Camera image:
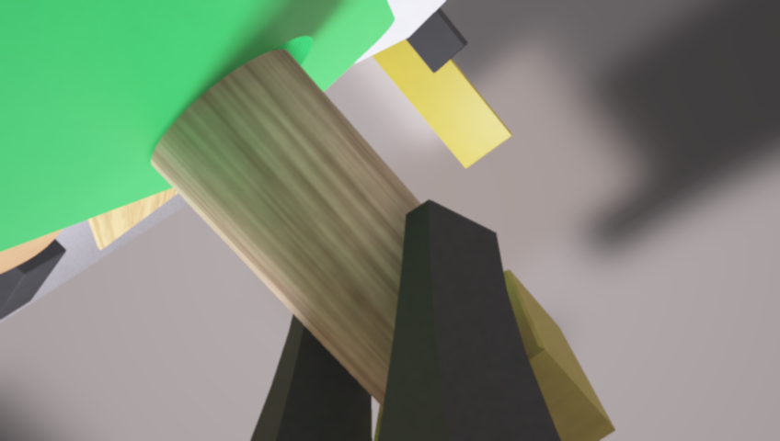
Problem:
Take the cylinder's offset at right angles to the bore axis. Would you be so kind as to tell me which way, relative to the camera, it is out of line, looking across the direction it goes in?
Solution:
Toward the camera
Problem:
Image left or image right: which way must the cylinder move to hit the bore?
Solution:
Image right
